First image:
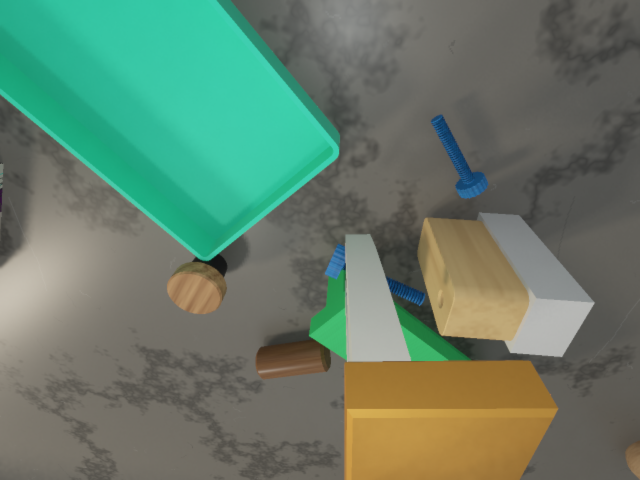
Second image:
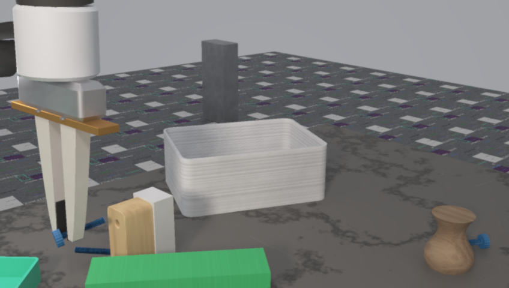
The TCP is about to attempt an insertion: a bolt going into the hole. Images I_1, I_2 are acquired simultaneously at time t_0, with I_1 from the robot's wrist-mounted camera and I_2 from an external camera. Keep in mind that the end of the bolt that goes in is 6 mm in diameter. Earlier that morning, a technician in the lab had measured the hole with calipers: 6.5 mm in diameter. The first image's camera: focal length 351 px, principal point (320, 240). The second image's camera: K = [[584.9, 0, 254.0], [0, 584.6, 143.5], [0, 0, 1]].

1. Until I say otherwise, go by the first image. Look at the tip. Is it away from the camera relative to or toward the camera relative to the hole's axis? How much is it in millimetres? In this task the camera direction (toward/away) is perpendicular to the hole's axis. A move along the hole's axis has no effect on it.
Toward, 6.9 mm
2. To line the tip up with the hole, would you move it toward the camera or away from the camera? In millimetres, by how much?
Away, 6.9 mm
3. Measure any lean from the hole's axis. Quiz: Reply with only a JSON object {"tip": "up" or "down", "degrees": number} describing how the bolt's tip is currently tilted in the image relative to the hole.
{"tip": "down", "degrees": 20}
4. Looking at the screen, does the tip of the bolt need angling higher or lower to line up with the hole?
Higher
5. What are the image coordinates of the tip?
(422, 299)
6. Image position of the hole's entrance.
(440, 298)
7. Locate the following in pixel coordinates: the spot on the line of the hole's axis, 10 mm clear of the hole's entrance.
(417, 297)
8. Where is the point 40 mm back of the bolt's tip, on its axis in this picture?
(335, 260)
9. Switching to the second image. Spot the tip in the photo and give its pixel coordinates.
(104, 219)
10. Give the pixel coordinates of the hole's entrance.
(117, 223)
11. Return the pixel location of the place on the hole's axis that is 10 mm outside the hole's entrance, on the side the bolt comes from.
(107, 227)
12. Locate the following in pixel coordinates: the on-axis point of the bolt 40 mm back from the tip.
(57, 238)
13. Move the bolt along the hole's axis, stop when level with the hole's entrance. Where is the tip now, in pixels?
(114, 216)
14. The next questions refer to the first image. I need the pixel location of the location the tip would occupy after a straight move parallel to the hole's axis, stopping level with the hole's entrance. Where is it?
(445, 300)
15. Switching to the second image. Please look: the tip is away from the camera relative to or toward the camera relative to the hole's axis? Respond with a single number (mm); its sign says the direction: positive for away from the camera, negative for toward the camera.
0.8
